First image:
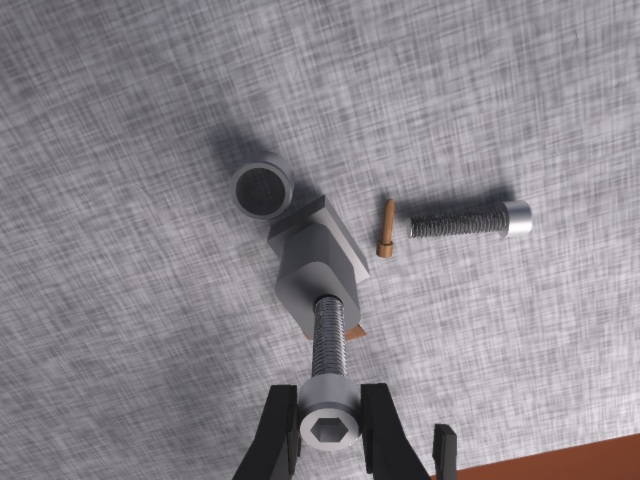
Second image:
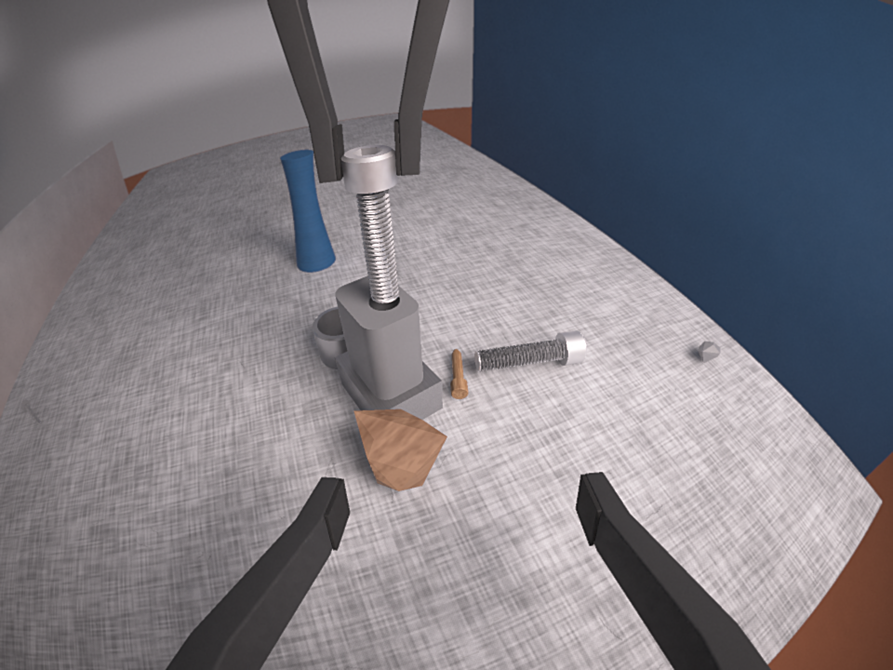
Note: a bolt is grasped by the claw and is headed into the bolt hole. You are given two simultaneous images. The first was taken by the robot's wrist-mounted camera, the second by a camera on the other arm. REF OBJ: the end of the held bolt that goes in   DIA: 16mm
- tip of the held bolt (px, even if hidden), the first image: (329, 308)
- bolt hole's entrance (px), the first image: (327, 307)
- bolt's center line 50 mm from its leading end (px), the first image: (329, 371)
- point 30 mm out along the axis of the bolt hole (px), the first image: (328, 341)
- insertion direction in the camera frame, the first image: [0.01, -0.40, 0.92]
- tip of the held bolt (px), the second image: (385, 295)
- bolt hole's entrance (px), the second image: (384, 301)
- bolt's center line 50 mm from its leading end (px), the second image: (374, 212)
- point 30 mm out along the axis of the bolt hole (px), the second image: (378, 254)
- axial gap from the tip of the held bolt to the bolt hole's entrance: 3.0 mm
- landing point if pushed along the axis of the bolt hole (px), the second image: (385, 299)
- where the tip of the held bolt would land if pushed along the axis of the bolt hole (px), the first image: (329, 305)
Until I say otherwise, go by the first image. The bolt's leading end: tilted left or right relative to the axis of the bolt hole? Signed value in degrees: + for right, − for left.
+1
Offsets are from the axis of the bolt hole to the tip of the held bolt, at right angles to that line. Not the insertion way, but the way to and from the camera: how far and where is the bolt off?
1.2 mm too close to the camera
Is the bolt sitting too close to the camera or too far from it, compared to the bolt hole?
Too close
